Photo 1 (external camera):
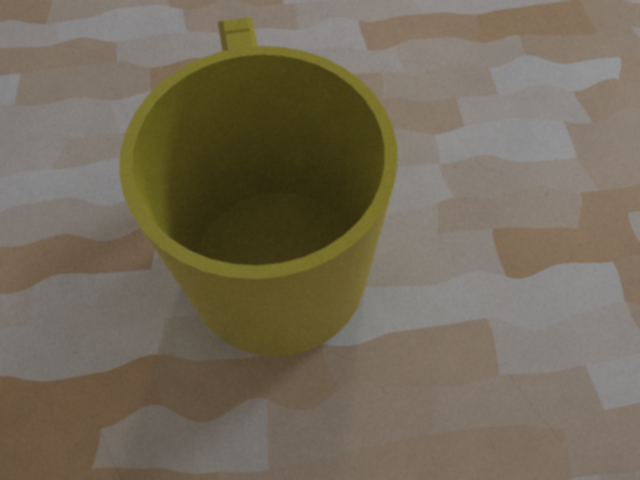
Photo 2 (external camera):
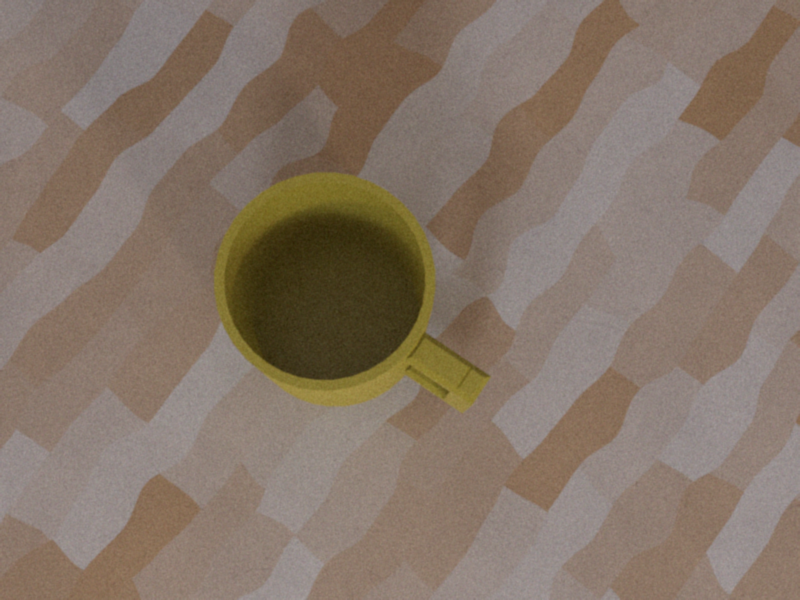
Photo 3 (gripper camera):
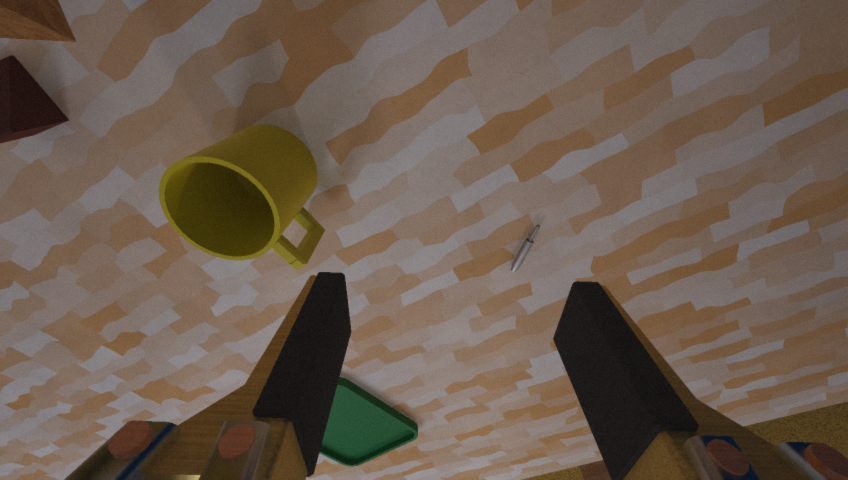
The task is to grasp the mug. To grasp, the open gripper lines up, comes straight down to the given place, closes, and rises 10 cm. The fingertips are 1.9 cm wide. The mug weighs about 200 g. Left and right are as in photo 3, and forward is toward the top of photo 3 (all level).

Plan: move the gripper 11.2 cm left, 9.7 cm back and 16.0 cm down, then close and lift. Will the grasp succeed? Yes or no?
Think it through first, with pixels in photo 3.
Open fingertips: (271, 258) and (339, 260)
Their height above the table: 4.8 cm
Way in: clear.
The fingers overlap it by 2.5 cm from their tips.
They only catch its edge, so the first finger pushes it aside.
Answer: No

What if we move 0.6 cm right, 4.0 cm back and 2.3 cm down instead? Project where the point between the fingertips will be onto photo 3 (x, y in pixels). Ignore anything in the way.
(461, 342)

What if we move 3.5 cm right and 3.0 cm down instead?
(548, 248)

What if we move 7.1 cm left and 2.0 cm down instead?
(233, 262)

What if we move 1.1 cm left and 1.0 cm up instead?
(411, 337)
